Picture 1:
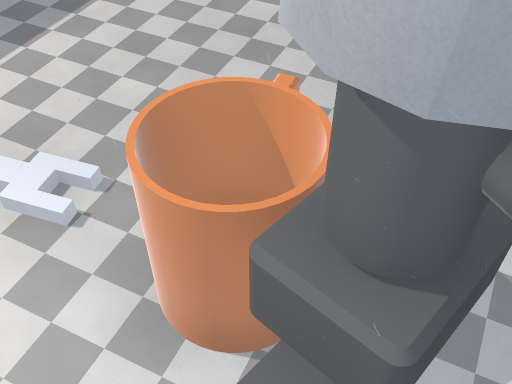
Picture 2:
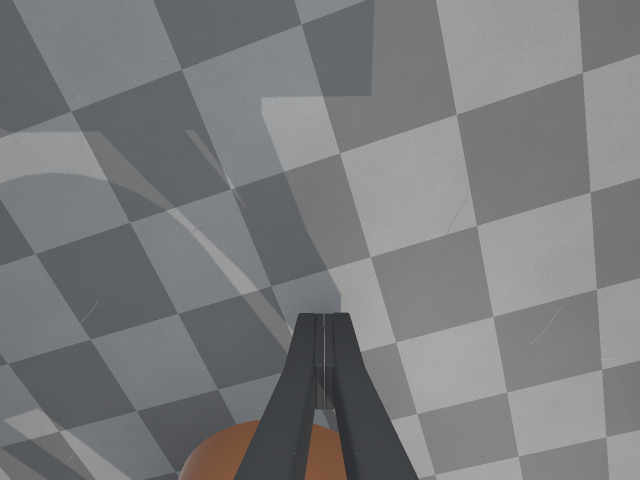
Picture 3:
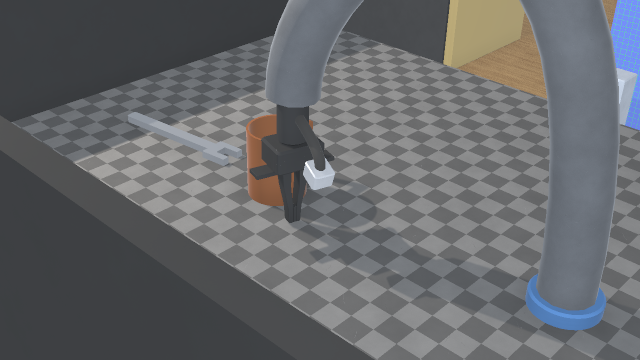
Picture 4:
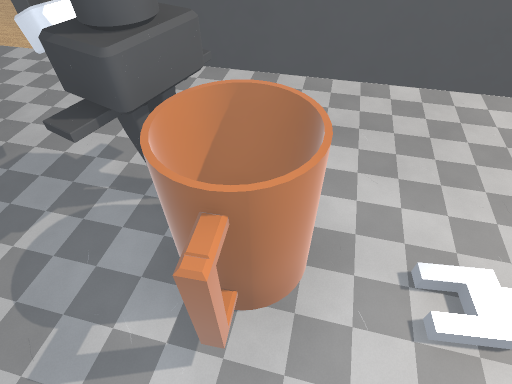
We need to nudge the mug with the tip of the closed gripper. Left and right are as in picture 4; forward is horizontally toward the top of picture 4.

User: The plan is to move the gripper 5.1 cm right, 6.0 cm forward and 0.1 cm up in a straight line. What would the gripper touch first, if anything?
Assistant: Nothing
